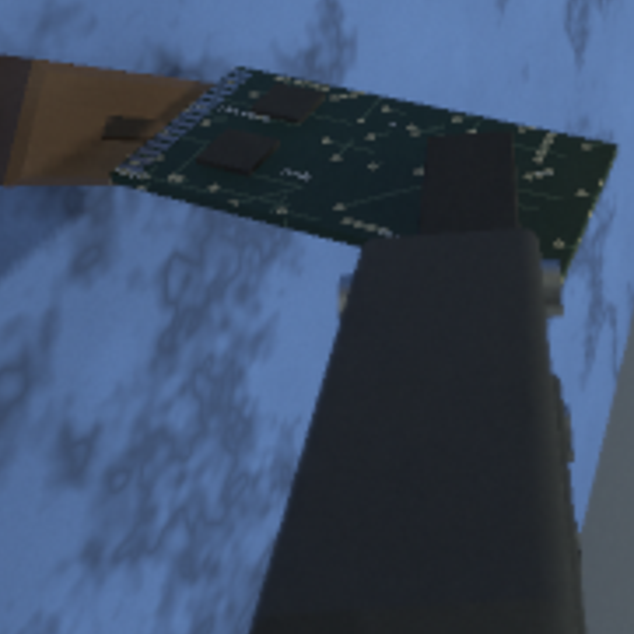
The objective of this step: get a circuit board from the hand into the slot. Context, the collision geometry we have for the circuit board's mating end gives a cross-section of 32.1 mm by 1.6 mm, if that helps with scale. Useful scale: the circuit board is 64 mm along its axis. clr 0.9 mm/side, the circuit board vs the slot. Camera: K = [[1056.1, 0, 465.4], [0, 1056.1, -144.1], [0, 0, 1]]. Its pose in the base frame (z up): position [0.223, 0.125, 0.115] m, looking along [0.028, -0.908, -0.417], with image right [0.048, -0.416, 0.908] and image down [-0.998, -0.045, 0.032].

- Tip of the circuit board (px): (178, 118)
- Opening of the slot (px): (180, 132)
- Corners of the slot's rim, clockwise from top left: (106, 115), (245, 126), (241, 146), (101, 140)
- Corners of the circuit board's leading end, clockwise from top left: (108, 172), (236, 65), (236, 74), (109, 182)
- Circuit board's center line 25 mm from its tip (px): (327, 153)
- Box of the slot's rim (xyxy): [101, 115, 245, 146]
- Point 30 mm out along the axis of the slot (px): (347, 162)
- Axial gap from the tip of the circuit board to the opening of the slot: 2.6 mm
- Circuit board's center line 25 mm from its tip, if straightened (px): (320, 143)
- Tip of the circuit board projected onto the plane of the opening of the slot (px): (164, 116)
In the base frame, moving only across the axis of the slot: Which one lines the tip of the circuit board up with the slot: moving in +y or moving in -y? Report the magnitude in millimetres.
3.8 mm -y
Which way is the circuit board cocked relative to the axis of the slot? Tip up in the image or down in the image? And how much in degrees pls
3° up
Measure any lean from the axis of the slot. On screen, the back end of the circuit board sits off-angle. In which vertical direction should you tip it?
Up
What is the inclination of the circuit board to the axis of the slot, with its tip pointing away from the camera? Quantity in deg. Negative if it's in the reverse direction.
-6
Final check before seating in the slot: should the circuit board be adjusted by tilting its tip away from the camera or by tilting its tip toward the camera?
It should be adjusted by tilting its tip 6° away from the camera.
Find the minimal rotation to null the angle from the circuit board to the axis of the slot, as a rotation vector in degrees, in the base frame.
[-5, 4, 0]
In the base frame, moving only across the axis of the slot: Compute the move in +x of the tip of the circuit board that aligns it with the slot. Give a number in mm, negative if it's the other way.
-3.1
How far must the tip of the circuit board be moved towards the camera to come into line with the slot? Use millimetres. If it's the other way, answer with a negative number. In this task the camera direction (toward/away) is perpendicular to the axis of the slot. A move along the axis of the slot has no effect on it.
-4.6
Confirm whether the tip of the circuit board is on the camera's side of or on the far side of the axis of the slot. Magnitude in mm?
4.6 mm to the camera's side
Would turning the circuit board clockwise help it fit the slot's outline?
Yes.
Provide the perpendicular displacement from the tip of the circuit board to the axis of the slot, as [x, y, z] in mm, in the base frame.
[-3.1, -3.8, 0.0]
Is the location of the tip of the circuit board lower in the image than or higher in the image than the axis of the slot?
Higher
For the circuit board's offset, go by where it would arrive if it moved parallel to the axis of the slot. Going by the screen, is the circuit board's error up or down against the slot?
The error is up on the screen.
